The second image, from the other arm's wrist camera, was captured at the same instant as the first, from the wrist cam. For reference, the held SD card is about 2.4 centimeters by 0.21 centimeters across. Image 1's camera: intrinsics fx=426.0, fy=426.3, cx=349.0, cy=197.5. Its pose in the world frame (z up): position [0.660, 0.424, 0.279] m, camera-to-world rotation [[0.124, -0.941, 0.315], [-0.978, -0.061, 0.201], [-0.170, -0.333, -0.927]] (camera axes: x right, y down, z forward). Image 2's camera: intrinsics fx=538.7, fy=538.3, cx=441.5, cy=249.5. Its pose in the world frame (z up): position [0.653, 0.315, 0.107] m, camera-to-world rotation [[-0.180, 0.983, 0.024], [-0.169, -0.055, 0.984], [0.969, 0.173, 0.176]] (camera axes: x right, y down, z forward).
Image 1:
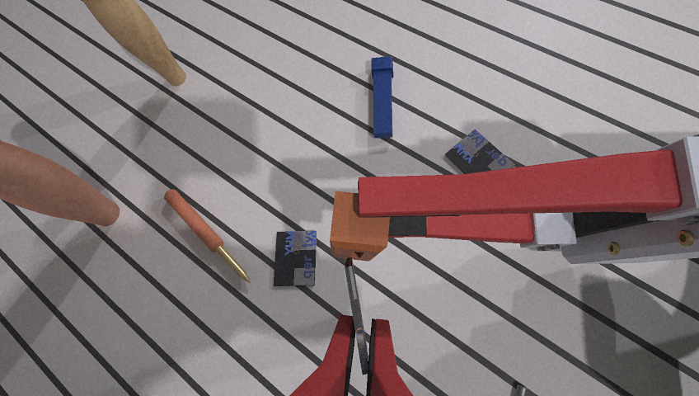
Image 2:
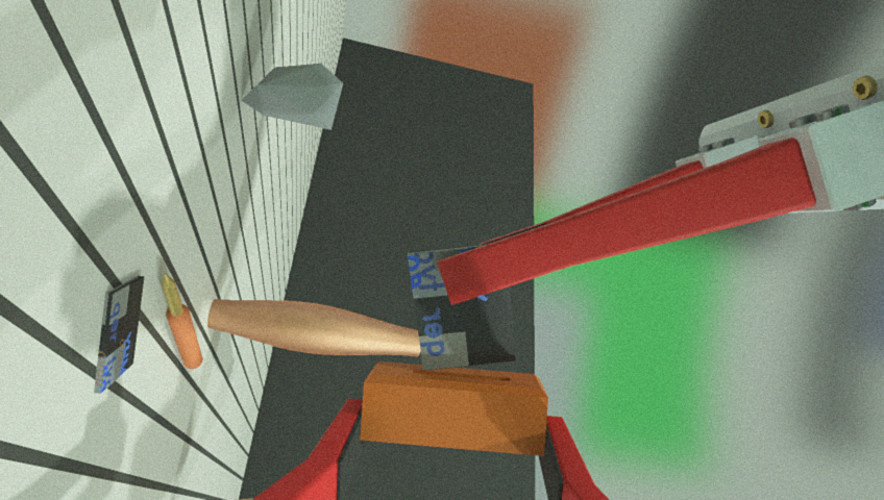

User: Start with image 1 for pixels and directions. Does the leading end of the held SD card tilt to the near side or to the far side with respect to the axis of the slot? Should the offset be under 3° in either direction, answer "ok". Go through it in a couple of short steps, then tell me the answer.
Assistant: If it were straight, the held SD card would be seen about 86° from end-on
It's seen about 96° from end-on
Its back end leans 96 - 86 = 10° to the far side, so its leading end points to the near side
Final answer: near side

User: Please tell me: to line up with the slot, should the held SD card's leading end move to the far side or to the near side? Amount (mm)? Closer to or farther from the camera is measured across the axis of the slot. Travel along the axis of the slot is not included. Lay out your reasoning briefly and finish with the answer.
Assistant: Image 1: leading end at (348, 261), slot at (356, 255)
Image 2: leading end at (469, 364), slot at (461, 375)
Let g be the gap along the axis, d the offset away from image 1's camera, and s the offset to the right in image 1
s ≈ -2.4 mm
In image 1 it looks 2.3 mm out along the axis: 1.0 g + 0.08 d = 2.3
In image 2 it looks 1.9 mm across the axis (right is positive): -1.0 d + 0.04 s = 1.9
Solving: g = 2.5 mm, d = -2.0 mm
Final answer: far side, 2.0 mm

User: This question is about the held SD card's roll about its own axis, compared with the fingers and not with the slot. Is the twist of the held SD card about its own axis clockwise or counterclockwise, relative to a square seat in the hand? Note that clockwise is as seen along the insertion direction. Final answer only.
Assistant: clockwise

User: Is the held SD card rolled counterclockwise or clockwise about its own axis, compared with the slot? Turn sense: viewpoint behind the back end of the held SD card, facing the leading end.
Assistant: counterclockwise

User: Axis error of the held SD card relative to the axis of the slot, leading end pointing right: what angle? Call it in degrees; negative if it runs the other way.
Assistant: -15

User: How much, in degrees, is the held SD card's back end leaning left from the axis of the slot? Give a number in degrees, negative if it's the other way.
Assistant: -15
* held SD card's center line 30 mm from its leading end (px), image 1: (363, 354)
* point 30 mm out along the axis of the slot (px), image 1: (347, 350)
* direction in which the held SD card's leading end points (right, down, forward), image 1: [-0.16, -0.99, 0.04]
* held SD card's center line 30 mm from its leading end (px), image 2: (457, 255)
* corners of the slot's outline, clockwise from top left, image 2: (412, 369), (509, 377), (510, 381), (411, 373)
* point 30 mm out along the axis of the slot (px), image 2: (469, 258)
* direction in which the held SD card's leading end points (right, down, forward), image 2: [0.11, 0.95, 0.30]
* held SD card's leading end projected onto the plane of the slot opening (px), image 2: (468, 373)
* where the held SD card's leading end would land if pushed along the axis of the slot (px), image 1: (349, 254)
